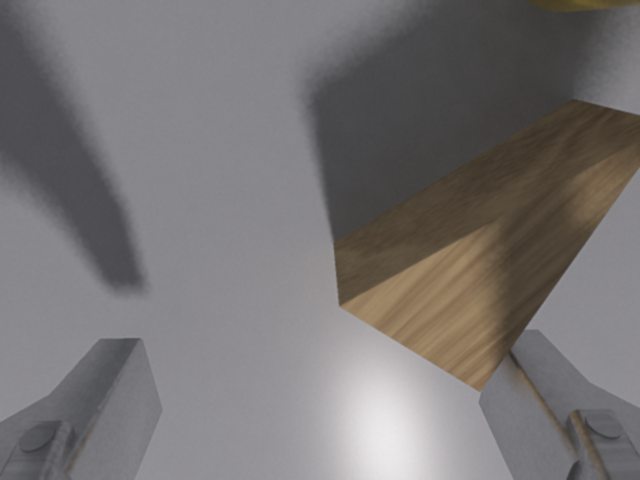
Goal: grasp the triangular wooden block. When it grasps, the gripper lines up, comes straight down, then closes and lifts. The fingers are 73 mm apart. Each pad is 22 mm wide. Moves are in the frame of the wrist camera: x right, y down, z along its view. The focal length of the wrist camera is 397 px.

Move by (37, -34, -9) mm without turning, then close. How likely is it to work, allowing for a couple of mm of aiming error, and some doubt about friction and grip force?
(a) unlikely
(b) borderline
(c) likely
c
